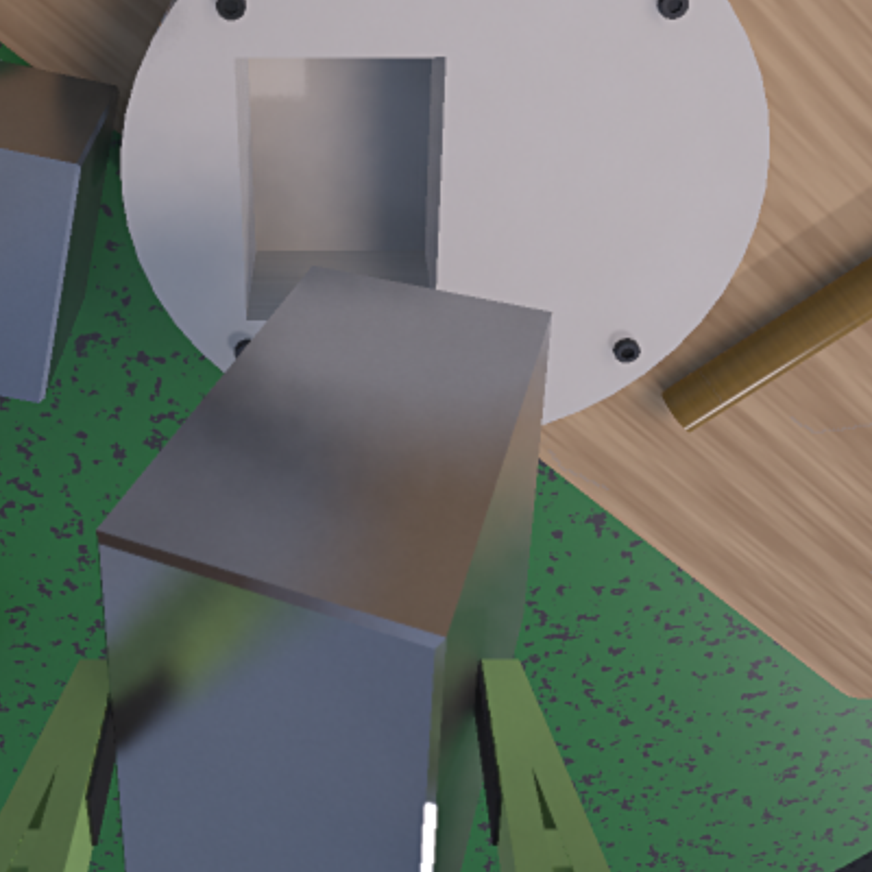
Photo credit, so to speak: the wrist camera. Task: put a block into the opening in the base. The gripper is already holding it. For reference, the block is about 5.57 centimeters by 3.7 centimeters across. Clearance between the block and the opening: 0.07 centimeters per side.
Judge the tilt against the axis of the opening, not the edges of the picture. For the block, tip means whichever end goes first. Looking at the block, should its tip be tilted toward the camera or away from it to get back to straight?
toward
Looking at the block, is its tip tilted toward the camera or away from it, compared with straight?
away
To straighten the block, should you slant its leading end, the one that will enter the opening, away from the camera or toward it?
toward
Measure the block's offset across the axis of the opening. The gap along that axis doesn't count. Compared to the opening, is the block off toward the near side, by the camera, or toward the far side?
Toward the far side, 20.2 mm.
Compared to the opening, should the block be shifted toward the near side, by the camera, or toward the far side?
Toward the near side, 20.2 mm.
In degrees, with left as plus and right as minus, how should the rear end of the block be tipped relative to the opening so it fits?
-20°
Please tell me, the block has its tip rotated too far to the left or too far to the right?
Too far to the right.
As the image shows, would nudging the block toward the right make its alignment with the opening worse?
Yes
